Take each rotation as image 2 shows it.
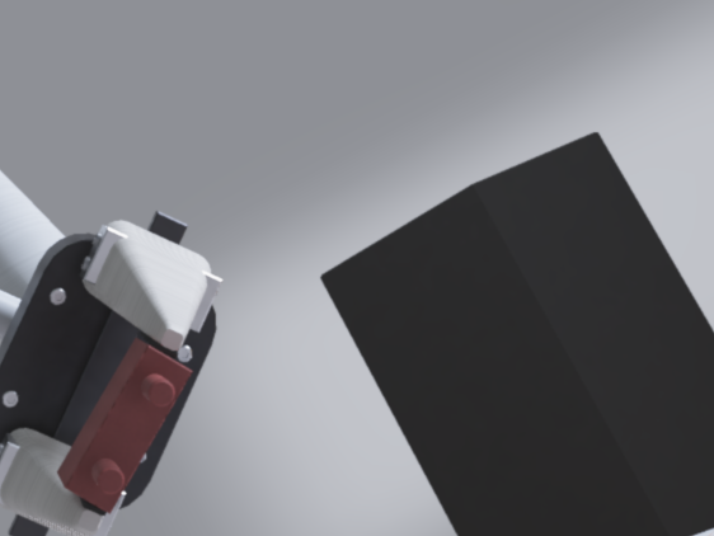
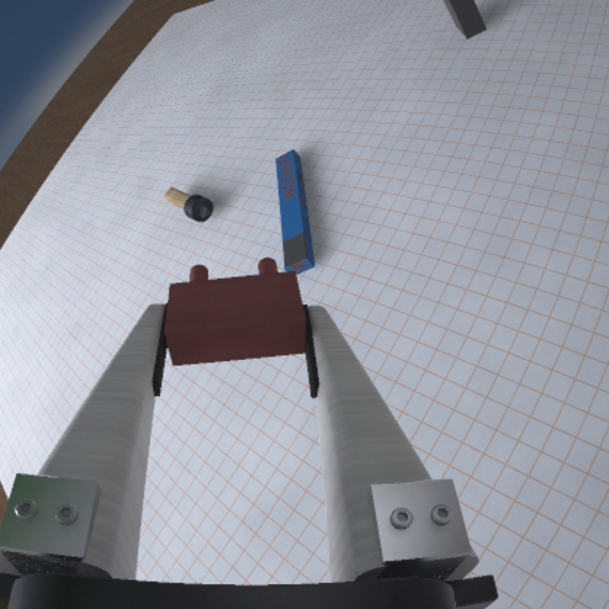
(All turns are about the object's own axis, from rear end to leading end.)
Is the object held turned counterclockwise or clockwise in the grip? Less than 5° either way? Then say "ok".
Counterclockwise
